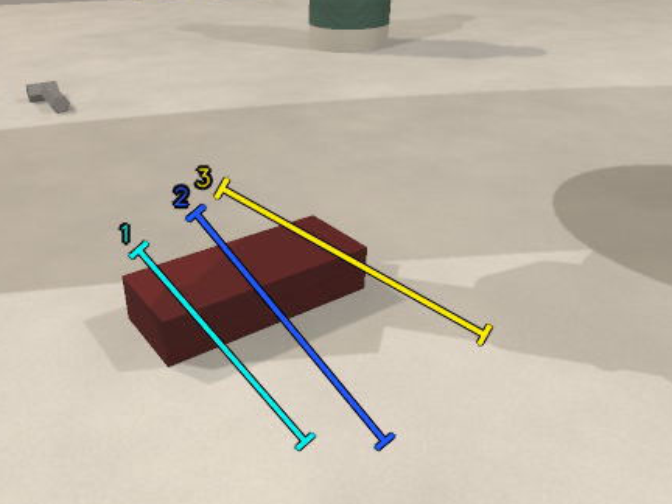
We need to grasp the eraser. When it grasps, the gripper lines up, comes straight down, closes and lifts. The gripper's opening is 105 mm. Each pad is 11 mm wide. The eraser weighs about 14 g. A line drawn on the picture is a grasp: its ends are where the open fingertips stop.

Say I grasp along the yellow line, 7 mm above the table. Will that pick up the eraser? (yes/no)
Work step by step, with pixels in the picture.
Open fingertips: (221, 188) and (484, 334)
Way in: clear.
The fingers overlap it by 6 mm from their tips.
Width at the pads: 23 mm
Once gripped, the pads press on it head-on.
Weight: about 14 g
Center of mass: (249, 282), 27 mm horizontally from the middle of where it's gripped
The pads can hold that.
Answer: yes
